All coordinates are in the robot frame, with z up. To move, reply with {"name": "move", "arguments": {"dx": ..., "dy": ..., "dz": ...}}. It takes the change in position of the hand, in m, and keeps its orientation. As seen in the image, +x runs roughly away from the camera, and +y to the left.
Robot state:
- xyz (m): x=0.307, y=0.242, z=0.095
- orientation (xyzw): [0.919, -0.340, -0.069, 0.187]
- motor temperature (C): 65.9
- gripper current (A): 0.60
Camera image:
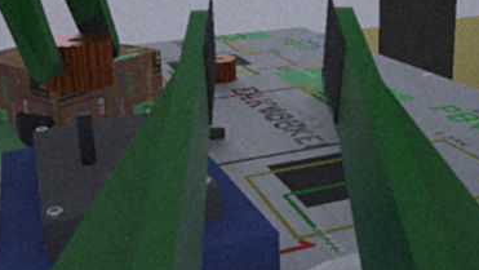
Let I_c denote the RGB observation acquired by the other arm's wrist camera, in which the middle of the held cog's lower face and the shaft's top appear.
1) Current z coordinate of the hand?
0.095 m
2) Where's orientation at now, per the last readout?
[0.919, -0.340, -0.069, 0.187]
